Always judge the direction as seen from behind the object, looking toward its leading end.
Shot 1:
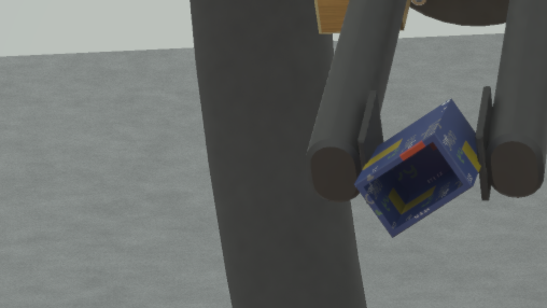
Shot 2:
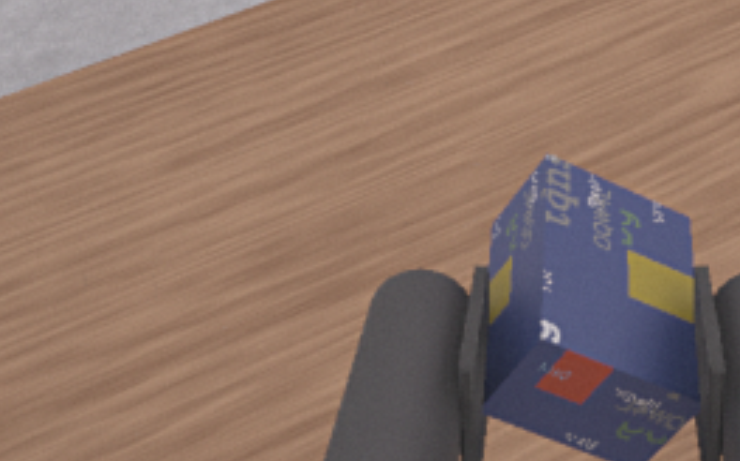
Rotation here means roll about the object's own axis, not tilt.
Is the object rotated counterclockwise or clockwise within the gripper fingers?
clockwise
